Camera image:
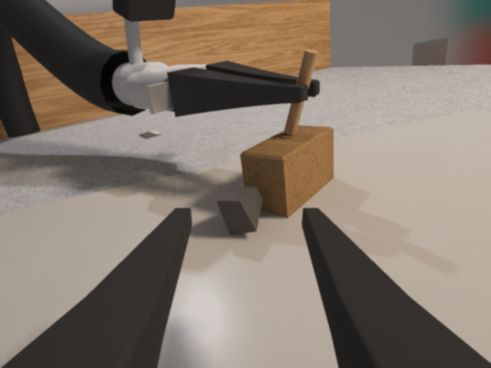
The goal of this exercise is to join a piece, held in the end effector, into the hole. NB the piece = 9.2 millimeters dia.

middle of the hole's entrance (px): (289, 134)
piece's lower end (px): (289, 132)
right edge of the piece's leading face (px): (295, 133)
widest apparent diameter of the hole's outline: 12 px
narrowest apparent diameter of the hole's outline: 3 px
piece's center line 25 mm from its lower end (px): (297, 101)
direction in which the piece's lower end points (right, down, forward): [-0.15, 0.78, 0.61]
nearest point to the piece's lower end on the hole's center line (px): (288, 132)
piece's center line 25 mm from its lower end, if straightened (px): (287, 99)
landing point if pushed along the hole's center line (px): (289, 134)
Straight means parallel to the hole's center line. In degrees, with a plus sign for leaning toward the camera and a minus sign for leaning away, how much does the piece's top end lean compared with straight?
+12°
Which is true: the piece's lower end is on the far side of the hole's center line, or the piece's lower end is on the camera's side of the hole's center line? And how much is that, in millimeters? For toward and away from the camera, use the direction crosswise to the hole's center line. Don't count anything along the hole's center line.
Hard to tell from this view: somewhere between 8.0 mm to the camera's side and 4.0 mm to the far side. I'd look again from closer, or from another side.
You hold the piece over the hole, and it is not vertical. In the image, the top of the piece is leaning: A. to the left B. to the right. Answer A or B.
B
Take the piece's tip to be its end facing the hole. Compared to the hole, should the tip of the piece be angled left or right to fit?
Right.
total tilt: 21 deg
